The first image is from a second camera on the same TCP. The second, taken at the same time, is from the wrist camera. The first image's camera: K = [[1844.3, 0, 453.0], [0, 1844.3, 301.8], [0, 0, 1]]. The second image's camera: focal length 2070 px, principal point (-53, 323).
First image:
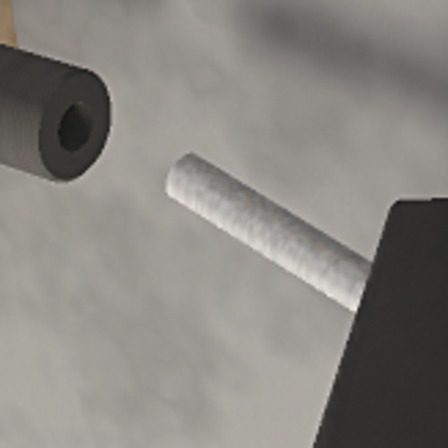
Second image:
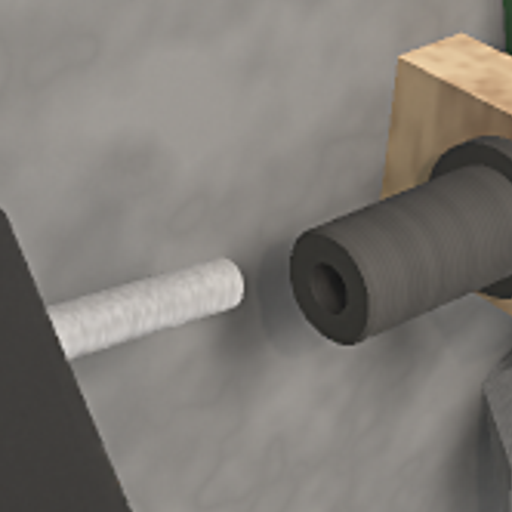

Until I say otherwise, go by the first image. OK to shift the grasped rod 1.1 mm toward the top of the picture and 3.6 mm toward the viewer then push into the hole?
No. Tilt the grasped rod's tail end 11.8 deg toward the top of the picture, pivoting on its leading end. Then make that move, and guide it straight in.
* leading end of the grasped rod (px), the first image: (183, 175)
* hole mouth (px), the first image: (75, 127)
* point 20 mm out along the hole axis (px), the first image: (259, 185)
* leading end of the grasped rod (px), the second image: (223, 283)
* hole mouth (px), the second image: (328, 288)
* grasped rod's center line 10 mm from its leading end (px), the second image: (137, 309)
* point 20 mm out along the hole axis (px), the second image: (140, 368)
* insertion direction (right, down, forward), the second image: [0.83, -0.32, 0.46]
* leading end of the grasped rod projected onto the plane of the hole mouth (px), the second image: (313, 246)
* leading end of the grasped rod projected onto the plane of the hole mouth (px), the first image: (96, 147)
